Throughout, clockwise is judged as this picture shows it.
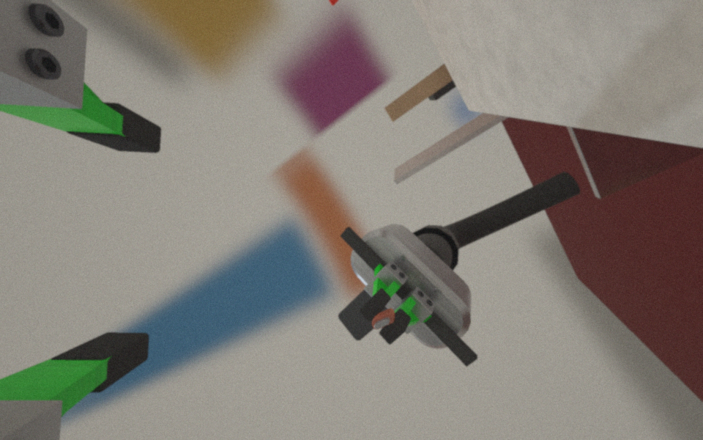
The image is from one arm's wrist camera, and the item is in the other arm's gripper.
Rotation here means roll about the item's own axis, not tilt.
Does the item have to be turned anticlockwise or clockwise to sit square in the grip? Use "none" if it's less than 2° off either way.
Anticlockwise
